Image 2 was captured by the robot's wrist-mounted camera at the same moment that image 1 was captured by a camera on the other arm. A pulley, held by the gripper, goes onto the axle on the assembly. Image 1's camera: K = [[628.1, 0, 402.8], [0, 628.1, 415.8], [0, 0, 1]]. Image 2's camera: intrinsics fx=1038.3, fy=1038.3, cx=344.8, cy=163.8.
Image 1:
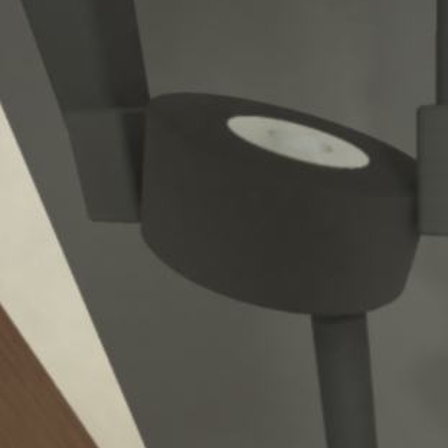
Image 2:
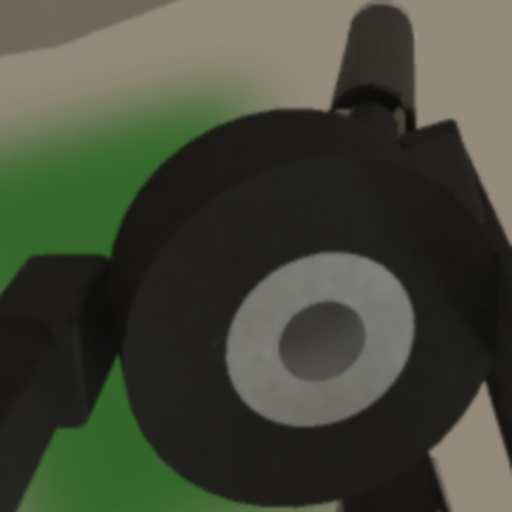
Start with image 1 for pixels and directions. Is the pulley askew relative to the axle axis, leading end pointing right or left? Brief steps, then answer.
Leading end at (279, 253)
10 mm back along its center line: (292, 186)
If it were straight, that would be at (269, 181)
The difference has a component of 22.2 px right
At about 7.31 px/mm, that's 22.2 / 7.31 = 3.0 mm
Its rear end leans asin(3.0 / 10) = 17° that way, so its leading end points left
=> Left
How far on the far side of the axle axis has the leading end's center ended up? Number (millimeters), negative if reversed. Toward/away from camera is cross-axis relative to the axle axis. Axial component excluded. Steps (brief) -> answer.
Image 1: leading end at (279, 253), axle at (338, 311)
Image 2: leading end at (282, 270), axle at (359, 236)
Let g be the gap along the axis, d the offset away from image 1's camera, and s the offset to the right in image 1
s ≈ -7.5 mm
In image 1 it looks 9.0 mm out along the axis: 0.96 g + 0.3 d + 0.01 s = 9.0
In image 2 it looks 4.7 mm out along the axis: 0.4 g - 0.78 d - 0.49 s = 4.7
Solving: g = 8.5 mm, d = 3.0 mm
=> 3.0
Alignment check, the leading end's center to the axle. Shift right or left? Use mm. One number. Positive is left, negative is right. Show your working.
Leading end at (279, 253), axle at (338, 311)
Gap along the axis ≈ 8.6 mm
Pushed straight on, it lands at (287, 310)
Its miss has a component of 49.9 px left
Scale that way ≈ 6.67 px/mm
Offset = 49.9 / 6.67 = 7.5 mm
=> -7.5
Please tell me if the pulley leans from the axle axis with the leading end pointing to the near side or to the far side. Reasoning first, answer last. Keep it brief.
If it were straight, the pulley would be seen about 78° from end-on
It's seen about 68° from end-on
Its rear end leans 78 - 68 = 10° to the near side, so its leading end points to the far side
=> Far side
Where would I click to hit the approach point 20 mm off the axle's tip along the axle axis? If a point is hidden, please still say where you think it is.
(323, 168)
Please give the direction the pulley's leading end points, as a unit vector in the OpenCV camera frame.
[-0.28, 0.79, 0.54]
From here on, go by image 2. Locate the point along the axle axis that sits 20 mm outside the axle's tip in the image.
(350, 316)
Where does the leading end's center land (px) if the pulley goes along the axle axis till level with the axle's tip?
(290, 239)
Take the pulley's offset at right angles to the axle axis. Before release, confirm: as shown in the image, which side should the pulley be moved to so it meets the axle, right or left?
Right
